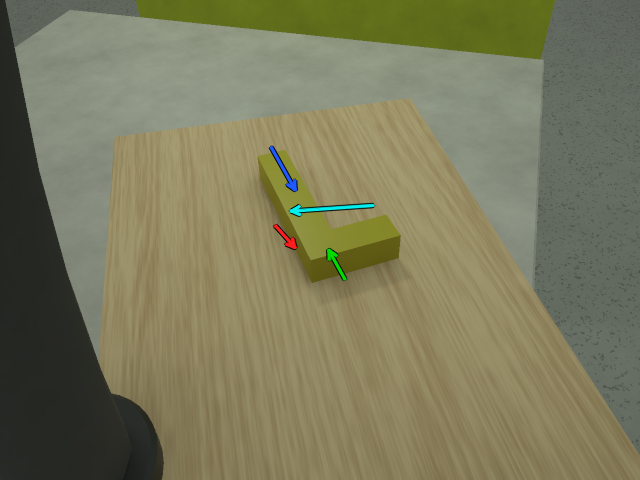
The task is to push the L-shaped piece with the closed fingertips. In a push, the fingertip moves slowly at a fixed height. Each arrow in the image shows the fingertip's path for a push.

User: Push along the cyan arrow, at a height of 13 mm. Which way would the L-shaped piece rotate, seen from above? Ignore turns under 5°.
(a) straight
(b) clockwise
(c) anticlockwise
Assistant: c
